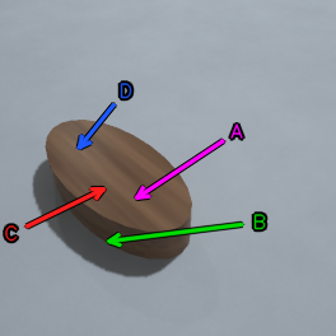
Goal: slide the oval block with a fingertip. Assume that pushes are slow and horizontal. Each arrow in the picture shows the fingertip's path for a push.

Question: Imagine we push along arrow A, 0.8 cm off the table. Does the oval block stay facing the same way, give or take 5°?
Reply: No.

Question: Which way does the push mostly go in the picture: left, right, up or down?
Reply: left

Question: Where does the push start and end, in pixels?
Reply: From [222, 141] to [137, 197]
